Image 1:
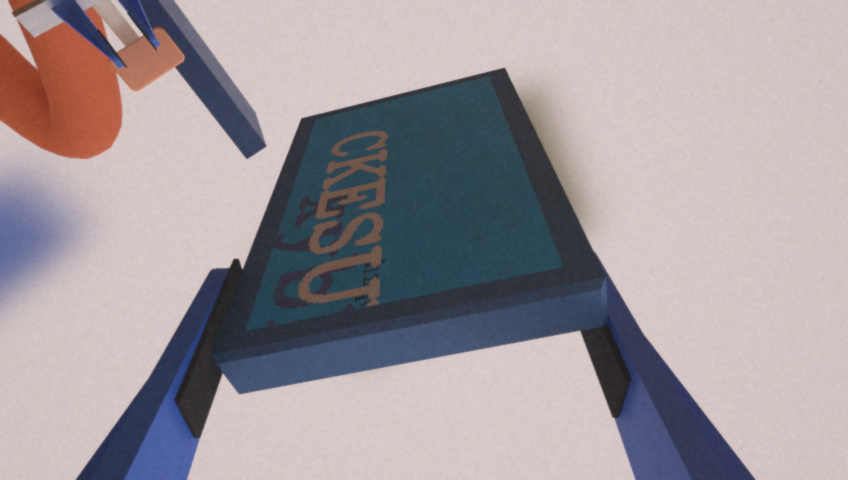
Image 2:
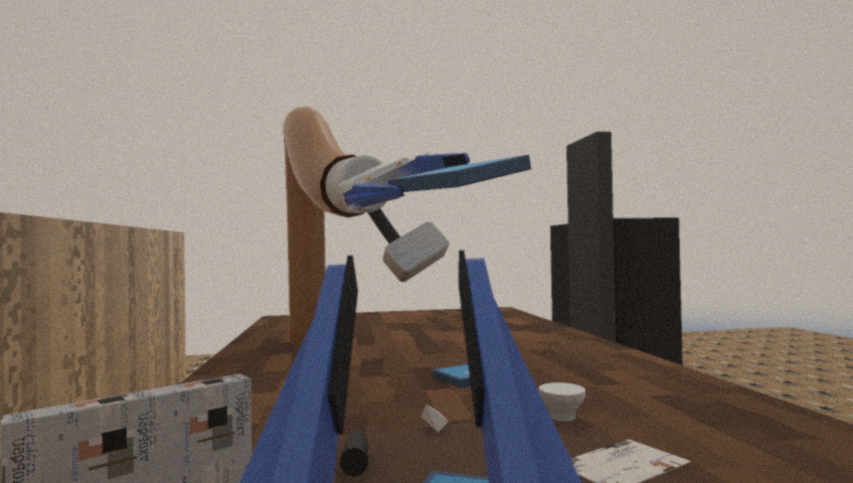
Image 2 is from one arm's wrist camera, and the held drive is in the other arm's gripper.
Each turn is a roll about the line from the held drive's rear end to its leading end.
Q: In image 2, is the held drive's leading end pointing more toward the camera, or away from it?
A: Toward

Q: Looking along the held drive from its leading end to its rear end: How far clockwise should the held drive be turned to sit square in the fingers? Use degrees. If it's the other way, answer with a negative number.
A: -12
